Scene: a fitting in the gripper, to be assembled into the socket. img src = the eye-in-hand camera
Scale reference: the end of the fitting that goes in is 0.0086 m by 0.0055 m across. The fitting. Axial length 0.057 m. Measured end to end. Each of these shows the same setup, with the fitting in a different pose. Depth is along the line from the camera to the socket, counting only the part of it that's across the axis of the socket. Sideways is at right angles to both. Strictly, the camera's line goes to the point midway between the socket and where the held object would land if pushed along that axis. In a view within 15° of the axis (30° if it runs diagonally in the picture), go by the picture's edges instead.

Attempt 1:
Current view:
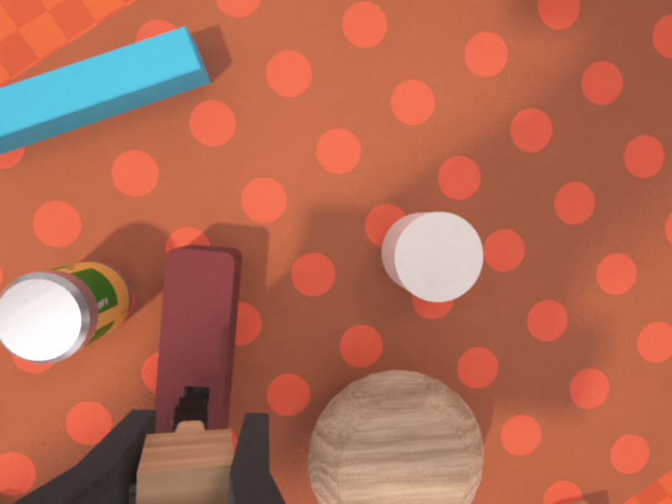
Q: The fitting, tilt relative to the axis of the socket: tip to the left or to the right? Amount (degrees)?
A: 11 deg left
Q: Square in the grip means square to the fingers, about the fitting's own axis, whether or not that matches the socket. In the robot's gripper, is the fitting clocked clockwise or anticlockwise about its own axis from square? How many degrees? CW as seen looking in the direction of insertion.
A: 0 deg
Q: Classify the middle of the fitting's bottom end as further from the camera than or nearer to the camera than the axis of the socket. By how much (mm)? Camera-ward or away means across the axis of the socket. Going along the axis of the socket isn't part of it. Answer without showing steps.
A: 0 mm
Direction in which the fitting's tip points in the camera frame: [-0.27, -0.09, 0.96]

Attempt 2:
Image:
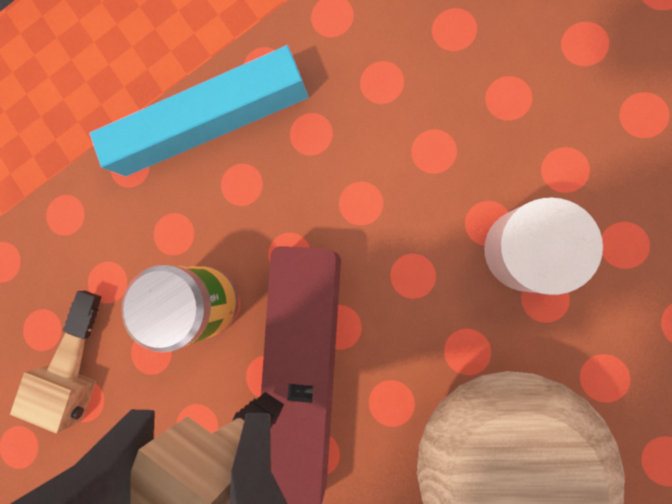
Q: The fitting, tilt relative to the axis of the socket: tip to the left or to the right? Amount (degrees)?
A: 14 deg right
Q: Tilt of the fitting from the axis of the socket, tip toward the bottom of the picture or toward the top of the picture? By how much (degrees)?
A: 9 deg up
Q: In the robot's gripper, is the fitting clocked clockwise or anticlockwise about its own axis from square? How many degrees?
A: 20 deg clockwise
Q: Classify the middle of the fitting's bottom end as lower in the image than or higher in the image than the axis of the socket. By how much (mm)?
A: 2 mm lower
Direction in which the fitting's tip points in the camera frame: [0.35, -0.10, 0.93]

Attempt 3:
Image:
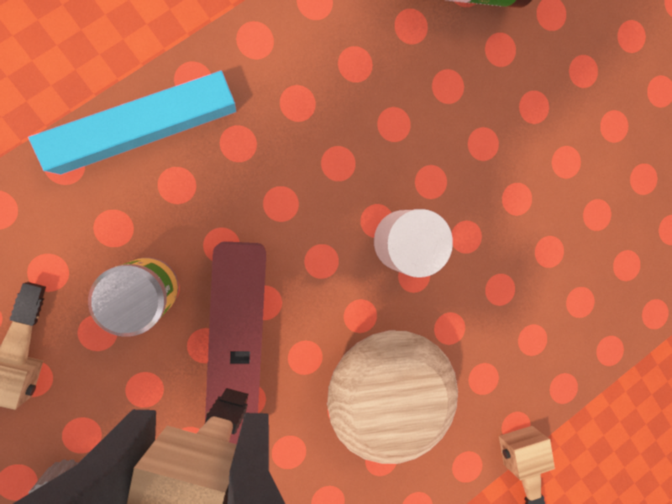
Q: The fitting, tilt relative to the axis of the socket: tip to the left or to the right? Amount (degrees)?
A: 13 deg right
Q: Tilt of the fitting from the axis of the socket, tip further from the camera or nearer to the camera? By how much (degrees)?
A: 7 deg nearer
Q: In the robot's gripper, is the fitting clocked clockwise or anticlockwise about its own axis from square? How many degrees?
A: 10 deg clockwise
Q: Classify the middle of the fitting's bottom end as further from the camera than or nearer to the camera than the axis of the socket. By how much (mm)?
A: 3 mm nearer
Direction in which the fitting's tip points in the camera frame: [0.06, -0.15, 0.99]

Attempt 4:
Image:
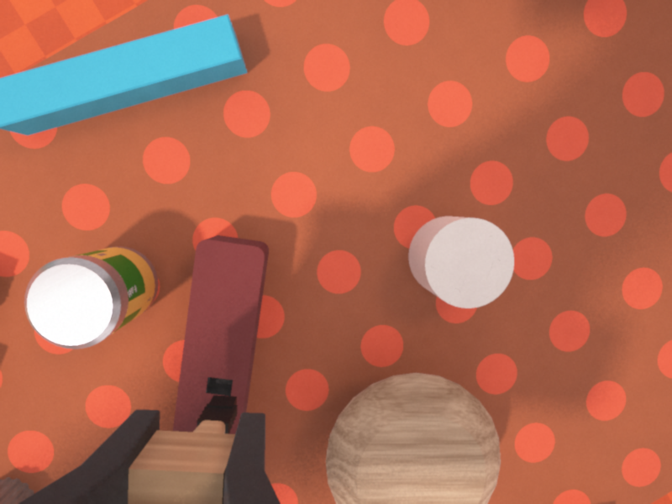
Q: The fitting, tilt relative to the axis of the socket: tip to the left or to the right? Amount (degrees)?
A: 2 deg right
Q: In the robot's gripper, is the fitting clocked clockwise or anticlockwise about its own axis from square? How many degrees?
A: 0 deg
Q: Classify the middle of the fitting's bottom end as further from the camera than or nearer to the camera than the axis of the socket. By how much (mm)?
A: 1 mm further
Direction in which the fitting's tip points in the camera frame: [-0.02, -0.09, 1.00]

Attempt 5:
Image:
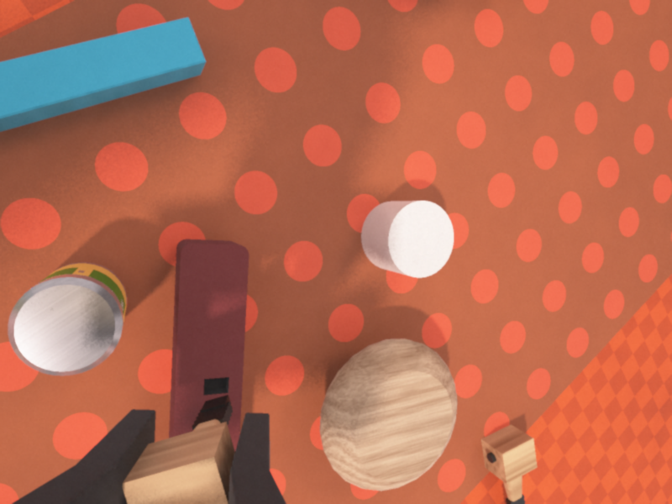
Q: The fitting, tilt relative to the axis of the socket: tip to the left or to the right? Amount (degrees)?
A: 17 deg right
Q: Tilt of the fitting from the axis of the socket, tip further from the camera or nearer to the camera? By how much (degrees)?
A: 7 deg further
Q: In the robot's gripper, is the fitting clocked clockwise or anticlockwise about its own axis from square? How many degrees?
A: 18 deg anticlockwise
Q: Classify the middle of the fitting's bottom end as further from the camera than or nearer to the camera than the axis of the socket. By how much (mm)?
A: 2 mm further
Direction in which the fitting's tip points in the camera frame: [-0.07, -0.07, 1.00]

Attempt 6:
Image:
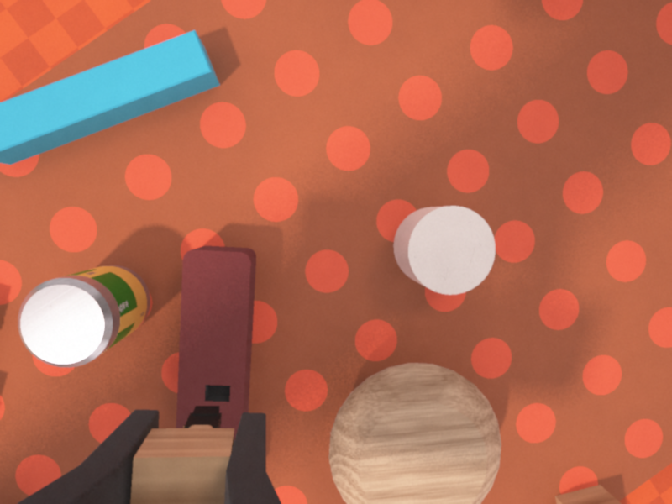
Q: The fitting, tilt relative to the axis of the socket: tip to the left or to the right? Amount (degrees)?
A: 2 deg left
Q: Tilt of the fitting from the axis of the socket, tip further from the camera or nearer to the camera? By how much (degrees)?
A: 7 deg further
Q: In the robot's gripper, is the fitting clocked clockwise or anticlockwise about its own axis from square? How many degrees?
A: 0 deg
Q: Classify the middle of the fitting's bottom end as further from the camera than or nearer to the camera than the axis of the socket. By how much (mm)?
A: 4 mm further
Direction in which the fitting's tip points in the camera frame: [-0.15, 0.03, 0.99]

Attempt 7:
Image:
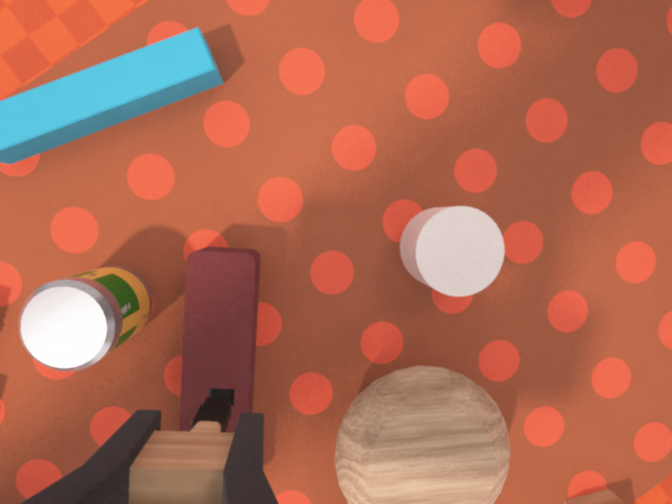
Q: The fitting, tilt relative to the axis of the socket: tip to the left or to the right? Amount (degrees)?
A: 0 deg
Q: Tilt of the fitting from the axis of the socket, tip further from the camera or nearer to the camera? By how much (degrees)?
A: 0 deg
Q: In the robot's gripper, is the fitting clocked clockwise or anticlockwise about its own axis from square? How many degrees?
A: 0 deg
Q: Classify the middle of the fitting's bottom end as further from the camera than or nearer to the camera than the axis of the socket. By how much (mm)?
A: 0 mm
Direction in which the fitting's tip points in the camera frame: [-0.07, -0.07, 1.00]

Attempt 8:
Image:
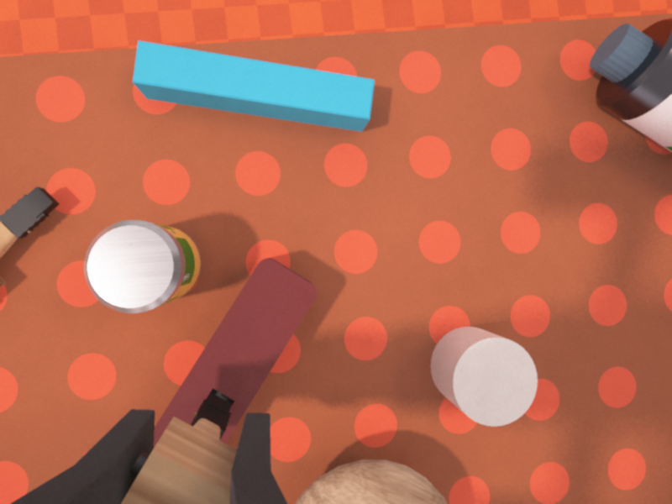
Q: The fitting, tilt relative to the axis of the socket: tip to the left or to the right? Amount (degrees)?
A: 0 deg
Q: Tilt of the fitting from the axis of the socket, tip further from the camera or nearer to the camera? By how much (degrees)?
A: 5 deg nearer
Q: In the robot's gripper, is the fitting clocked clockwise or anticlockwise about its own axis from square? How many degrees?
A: 27 deg clockwise
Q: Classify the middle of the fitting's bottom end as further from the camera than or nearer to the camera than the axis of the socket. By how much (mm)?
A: 0 mm
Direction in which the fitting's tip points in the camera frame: [-0.07, -0.07, 1.00]
